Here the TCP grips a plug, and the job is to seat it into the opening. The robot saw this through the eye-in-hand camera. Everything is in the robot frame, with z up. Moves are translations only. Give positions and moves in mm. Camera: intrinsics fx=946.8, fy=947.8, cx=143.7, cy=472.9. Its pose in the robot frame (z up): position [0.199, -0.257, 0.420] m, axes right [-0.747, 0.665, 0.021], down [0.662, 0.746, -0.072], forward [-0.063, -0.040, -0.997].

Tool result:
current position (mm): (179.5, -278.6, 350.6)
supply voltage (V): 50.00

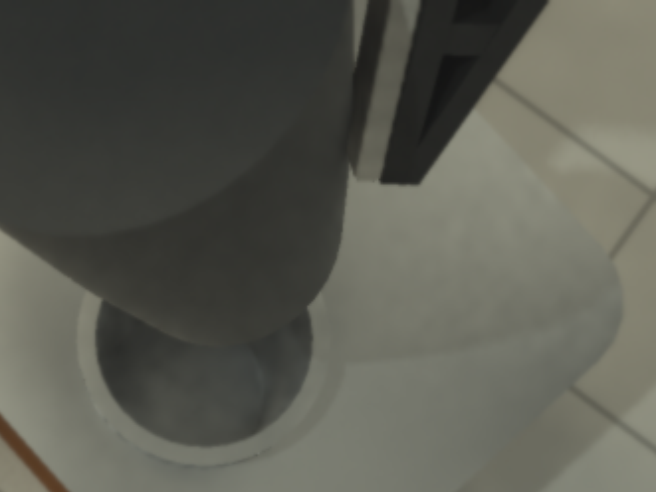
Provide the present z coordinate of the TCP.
350.6 mm
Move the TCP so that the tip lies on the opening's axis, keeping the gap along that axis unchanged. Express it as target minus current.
(3.8, 4.5, 0.0)
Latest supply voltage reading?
50.00 V
